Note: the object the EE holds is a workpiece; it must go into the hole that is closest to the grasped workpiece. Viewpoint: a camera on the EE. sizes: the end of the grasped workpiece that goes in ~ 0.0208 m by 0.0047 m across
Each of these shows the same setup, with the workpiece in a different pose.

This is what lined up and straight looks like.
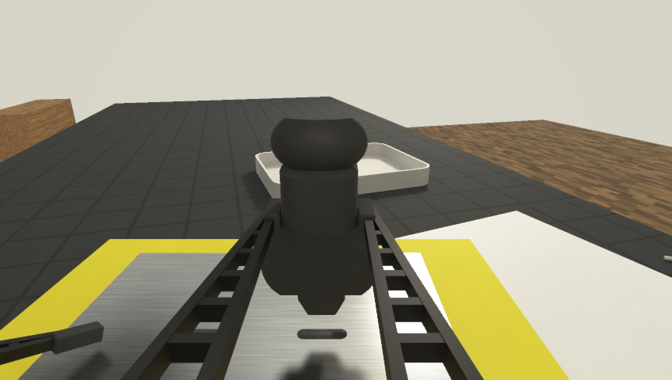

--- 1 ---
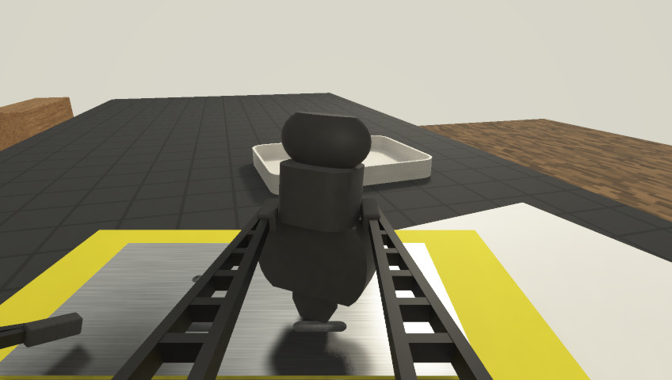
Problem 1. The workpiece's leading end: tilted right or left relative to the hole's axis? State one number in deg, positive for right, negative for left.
-4
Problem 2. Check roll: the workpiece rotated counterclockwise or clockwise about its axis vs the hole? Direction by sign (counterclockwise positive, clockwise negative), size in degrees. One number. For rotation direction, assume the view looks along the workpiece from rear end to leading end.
-22
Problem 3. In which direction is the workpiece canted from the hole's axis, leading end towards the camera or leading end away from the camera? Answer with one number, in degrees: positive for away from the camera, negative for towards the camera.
-5
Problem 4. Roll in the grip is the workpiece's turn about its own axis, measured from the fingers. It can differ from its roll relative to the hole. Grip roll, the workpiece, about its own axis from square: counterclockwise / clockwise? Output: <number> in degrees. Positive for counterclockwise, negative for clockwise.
-21
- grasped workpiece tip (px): [313, 317]
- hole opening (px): [319, 326]
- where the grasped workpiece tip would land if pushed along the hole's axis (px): [313, 318]
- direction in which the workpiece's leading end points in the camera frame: [-0.07, 0.97, 0.25]
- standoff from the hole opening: 0.5 mm
